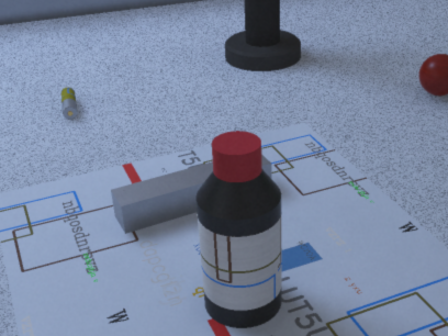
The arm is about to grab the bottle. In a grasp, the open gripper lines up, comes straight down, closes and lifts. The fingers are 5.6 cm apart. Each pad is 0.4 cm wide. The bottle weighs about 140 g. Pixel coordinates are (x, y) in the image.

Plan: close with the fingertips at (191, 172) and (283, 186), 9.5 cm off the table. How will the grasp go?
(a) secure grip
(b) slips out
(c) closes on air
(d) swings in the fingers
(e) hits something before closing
a
